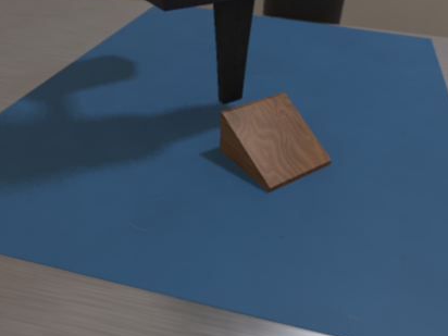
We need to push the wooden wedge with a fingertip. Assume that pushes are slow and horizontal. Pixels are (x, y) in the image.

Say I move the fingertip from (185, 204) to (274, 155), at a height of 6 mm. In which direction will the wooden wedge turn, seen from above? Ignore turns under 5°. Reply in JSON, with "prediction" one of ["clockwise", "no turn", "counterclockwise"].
{"prediction": "counterclockwise"}
